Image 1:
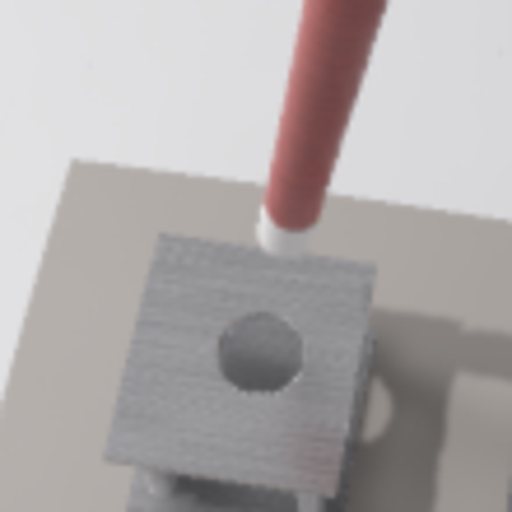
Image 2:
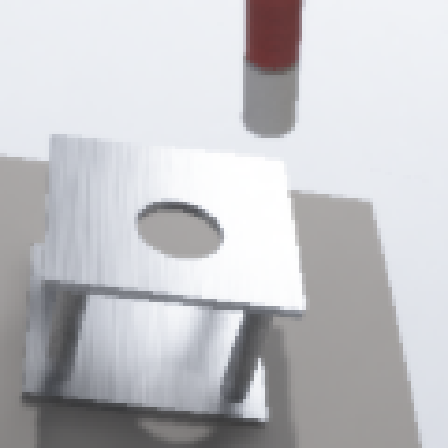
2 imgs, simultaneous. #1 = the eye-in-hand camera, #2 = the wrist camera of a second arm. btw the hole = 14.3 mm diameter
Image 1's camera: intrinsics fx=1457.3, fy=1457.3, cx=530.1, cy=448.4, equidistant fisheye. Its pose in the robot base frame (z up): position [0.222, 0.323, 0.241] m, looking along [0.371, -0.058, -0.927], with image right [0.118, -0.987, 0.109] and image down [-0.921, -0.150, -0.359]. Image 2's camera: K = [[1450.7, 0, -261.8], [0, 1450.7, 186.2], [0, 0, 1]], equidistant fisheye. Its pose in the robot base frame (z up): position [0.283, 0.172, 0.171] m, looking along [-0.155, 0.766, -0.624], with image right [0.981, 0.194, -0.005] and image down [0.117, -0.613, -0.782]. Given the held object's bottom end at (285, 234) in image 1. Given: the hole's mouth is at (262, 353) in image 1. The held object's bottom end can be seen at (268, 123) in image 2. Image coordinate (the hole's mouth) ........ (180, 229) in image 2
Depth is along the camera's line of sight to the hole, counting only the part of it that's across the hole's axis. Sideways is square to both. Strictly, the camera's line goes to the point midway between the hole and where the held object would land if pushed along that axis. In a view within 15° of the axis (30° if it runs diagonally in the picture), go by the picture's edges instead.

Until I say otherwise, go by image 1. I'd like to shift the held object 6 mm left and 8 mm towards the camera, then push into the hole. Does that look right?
Not yet. Tilt the held object's tail end 5° left and 13° away from the camera, pivoting on its leading end. Then make that move, and guide it straight in.
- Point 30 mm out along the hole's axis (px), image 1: (250, 266)
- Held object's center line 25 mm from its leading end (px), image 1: (299, 178)
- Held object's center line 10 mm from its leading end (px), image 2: (271, 74)
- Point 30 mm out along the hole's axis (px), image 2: (215, 74)
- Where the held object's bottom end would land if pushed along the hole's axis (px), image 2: (235, 248)
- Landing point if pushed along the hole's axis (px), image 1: (291, 307)
